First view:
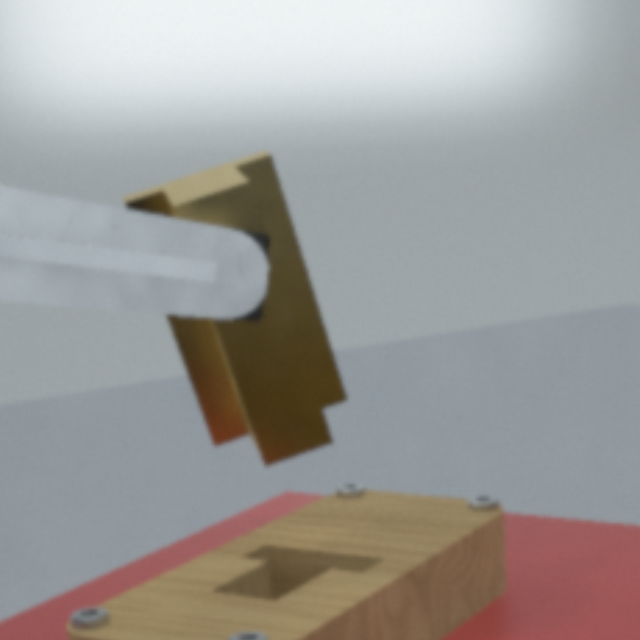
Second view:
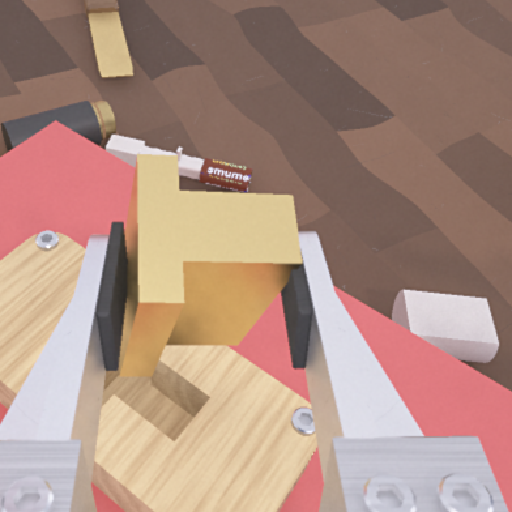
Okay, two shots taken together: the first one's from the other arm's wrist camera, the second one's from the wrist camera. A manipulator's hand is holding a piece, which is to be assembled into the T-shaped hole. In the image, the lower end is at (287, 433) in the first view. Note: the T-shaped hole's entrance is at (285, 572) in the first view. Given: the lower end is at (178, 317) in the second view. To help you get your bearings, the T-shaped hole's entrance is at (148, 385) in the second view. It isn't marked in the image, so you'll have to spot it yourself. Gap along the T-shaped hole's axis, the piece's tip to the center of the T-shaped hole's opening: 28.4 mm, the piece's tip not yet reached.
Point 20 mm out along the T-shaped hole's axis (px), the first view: (276, 471)
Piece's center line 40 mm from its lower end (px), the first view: (213, 216)
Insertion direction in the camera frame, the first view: [0.05, 0.94, 0.35]
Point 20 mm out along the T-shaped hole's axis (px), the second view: (149, 345)
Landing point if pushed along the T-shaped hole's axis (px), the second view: (173, 377)
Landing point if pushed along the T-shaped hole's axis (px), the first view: (299, 581)

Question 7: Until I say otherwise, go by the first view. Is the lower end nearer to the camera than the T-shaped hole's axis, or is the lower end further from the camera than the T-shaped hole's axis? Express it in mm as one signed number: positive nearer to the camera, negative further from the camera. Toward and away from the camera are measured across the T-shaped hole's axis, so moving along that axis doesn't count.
6

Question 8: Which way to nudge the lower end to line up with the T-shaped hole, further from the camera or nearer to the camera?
Further

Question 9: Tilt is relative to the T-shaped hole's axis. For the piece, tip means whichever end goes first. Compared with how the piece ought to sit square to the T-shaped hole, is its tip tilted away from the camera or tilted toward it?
Away from the camera

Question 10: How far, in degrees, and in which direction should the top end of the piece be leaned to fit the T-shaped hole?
13° to the right

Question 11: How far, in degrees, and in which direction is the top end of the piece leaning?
13° to the left

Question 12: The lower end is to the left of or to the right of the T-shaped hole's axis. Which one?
Right

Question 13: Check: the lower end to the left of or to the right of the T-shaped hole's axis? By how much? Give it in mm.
Right, 3 mm

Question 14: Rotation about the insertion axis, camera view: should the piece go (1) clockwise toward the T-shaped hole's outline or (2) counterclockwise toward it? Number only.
1

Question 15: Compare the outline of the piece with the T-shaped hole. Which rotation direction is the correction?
Clockwise
